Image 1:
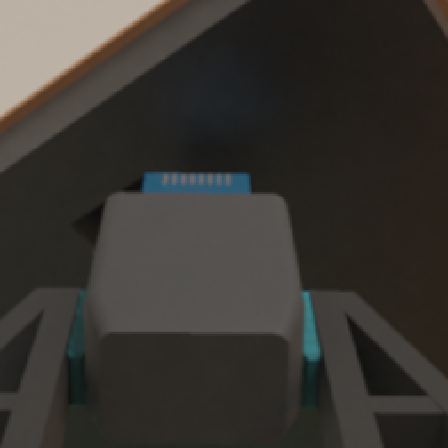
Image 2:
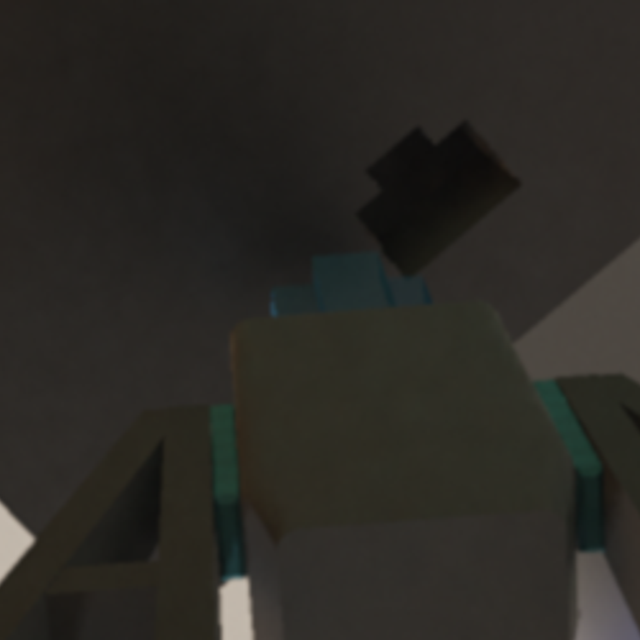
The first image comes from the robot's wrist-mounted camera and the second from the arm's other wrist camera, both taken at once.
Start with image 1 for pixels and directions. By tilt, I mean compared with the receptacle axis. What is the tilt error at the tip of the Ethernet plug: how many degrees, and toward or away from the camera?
3° away from the camera

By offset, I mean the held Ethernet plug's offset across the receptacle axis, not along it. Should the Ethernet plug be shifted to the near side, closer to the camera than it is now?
No

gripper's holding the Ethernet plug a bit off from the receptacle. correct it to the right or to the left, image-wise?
to the left

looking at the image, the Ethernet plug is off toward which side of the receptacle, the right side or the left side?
the right side

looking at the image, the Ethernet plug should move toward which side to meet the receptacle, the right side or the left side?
the left side

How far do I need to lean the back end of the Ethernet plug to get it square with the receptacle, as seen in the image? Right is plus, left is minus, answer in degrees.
-4°

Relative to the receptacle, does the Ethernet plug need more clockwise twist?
No.

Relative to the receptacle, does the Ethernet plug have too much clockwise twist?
Yes.
